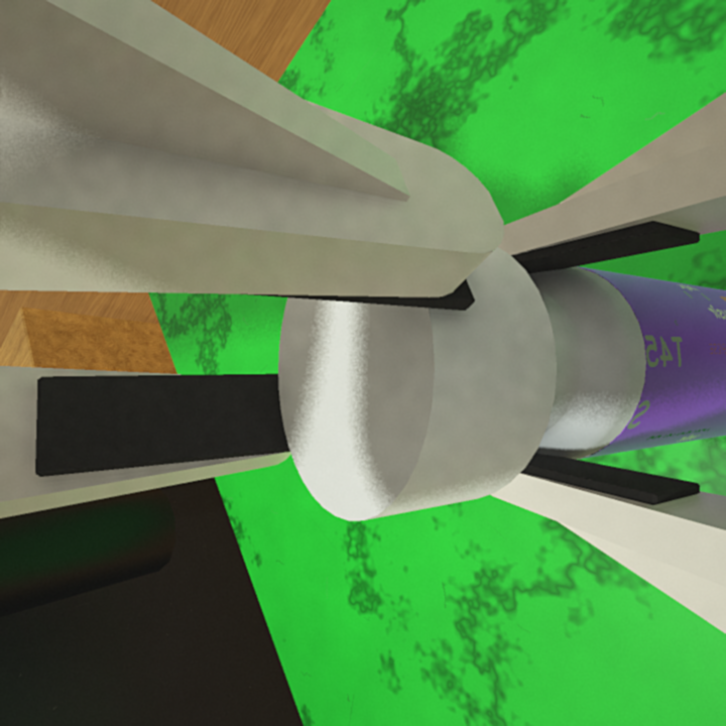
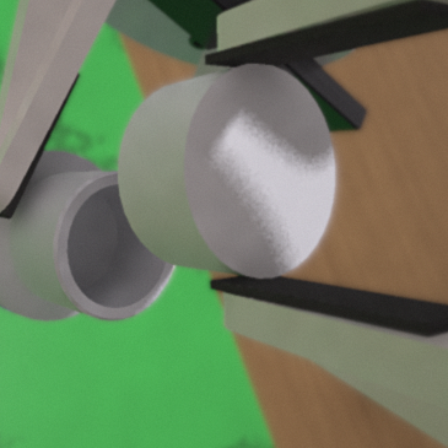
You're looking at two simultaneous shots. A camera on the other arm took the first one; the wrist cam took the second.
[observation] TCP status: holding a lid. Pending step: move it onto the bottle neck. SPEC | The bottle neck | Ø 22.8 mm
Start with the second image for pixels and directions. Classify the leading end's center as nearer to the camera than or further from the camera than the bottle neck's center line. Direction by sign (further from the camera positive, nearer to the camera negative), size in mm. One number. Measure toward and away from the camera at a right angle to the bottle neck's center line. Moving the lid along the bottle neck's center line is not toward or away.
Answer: 5.5
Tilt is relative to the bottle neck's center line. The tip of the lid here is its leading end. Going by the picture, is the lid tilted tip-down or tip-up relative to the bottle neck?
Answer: tip-down
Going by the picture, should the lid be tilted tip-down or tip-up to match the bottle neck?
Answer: tip-up
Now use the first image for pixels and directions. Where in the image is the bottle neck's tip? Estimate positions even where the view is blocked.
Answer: (436,362)
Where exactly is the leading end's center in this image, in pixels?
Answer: (447,368)
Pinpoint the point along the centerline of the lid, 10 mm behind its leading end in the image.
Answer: (368,367)
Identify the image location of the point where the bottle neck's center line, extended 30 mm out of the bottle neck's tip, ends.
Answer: (213,362)
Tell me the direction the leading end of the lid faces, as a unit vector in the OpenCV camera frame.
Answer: [0.84, 0.01, 0.54]
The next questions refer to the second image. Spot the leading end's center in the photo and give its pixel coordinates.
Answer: (192,174)
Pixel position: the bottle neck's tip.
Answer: (120,245)
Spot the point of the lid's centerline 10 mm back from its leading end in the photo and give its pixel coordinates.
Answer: (245,171)
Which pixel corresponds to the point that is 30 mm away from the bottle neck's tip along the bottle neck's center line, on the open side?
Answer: (282,272)
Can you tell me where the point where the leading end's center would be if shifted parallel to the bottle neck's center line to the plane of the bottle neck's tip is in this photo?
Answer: (153,174)
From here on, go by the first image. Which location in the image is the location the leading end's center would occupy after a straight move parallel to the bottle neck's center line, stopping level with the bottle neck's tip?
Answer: (507,368)
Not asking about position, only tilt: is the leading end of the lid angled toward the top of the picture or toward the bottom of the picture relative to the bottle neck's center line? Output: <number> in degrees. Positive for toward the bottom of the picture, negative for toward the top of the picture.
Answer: 1
